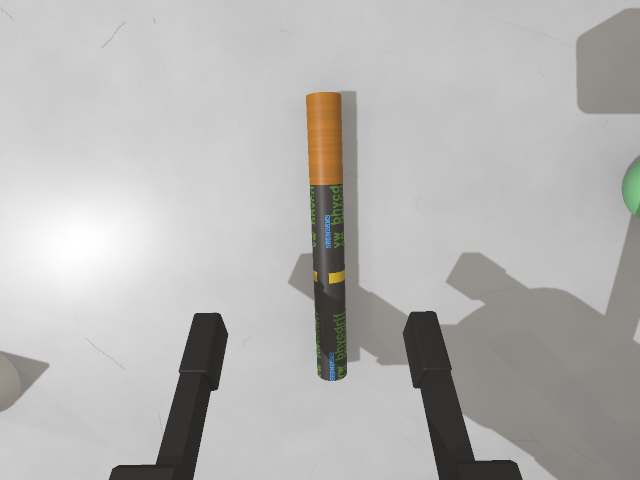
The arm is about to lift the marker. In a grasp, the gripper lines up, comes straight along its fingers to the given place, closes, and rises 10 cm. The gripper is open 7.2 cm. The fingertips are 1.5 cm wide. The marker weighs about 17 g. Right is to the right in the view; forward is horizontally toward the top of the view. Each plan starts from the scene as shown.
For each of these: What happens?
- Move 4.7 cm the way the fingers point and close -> It's held firmly, and lifts cleanly.
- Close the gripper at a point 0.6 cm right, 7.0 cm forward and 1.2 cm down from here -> The fingers miss it, and close on air.
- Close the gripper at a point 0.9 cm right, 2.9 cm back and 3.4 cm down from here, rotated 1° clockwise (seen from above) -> It's held firmly, and lifts cleanly.
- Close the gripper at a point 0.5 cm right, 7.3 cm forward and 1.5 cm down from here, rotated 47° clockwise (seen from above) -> The fingers miss it, and close on air.
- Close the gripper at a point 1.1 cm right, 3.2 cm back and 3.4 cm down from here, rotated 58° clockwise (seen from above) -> It slips out of the fingers as they lift.
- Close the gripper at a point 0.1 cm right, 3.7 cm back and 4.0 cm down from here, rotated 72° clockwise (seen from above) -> A finger catches its edge, and pushes it aside.
